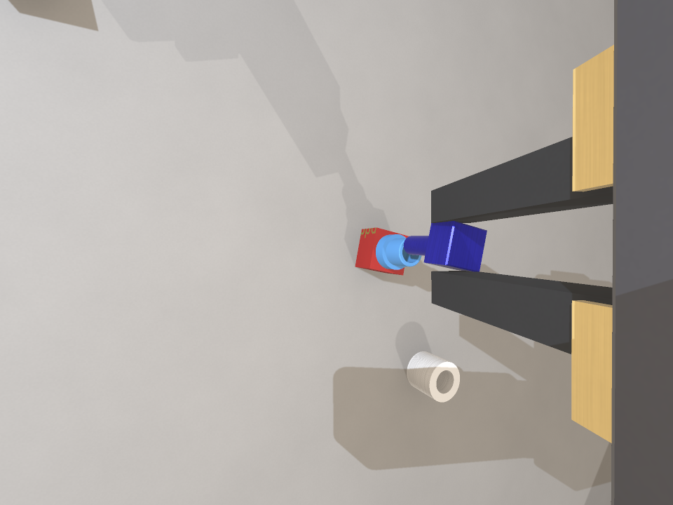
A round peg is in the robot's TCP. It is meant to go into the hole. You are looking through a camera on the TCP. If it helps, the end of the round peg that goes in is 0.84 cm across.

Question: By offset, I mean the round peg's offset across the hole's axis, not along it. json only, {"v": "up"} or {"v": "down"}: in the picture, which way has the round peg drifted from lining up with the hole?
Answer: {"v": "up"}

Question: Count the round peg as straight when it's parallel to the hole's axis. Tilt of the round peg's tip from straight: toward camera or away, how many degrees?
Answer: Away, 4.1°

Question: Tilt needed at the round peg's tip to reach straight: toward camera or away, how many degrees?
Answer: Toward, 4.1°

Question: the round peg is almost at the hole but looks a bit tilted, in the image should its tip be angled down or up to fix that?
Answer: its tip should be angled down.

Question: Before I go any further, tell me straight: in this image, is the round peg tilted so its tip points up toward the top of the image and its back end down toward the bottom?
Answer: Yes
